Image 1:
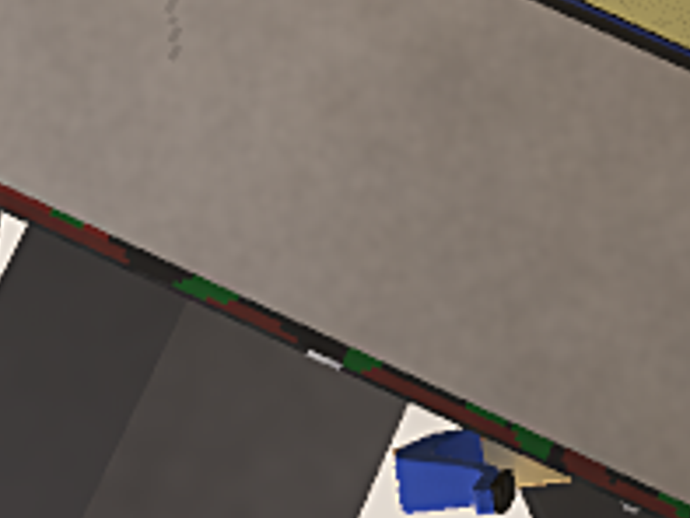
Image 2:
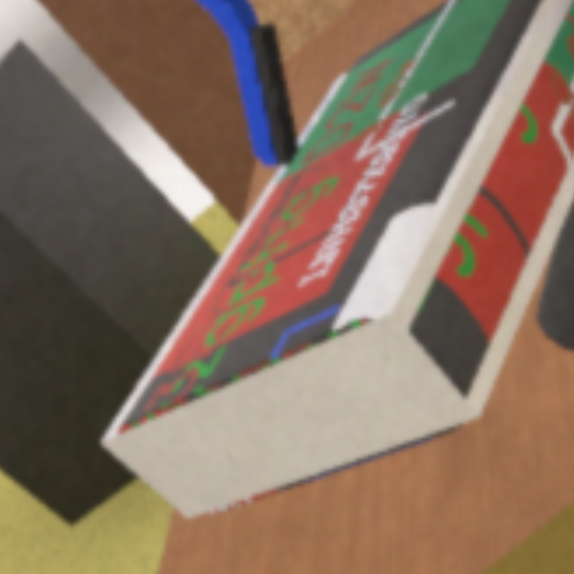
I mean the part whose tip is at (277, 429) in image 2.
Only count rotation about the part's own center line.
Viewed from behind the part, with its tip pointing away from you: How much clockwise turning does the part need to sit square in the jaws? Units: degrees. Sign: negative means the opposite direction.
-25
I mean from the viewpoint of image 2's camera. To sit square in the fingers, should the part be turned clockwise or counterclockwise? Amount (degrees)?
25° clockwise
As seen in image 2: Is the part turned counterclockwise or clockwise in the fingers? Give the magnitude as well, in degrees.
25° counterclockwise
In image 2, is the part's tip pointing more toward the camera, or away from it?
Toward
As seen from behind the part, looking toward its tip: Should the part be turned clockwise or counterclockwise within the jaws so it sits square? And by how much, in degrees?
25° counterclockwise
